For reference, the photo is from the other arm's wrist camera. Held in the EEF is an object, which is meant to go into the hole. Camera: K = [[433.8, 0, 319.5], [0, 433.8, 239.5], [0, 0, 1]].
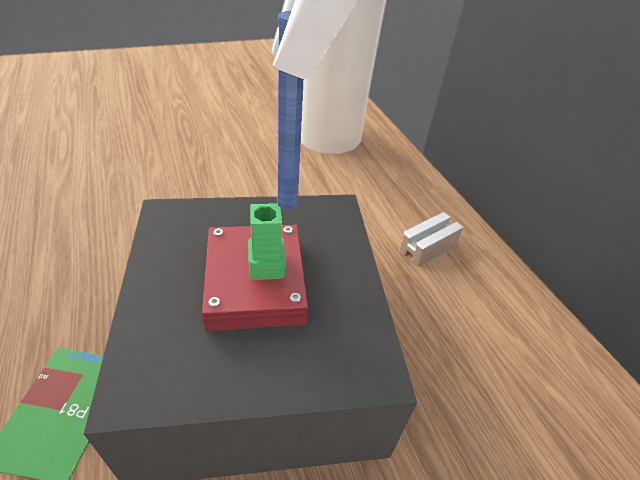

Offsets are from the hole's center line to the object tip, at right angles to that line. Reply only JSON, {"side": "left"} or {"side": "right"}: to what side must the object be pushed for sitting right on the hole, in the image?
{"side": "left"}

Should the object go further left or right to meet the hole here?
left

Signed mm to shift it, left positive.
10.1 mm

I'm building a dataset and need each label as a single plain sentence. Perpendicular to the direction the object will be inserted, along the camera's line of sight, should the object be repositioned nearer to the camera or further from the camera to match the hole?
It should be repositioned nearer to the camera.

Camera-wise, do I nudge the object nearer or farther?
nearer

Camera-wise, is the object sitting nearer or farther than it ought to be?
farther
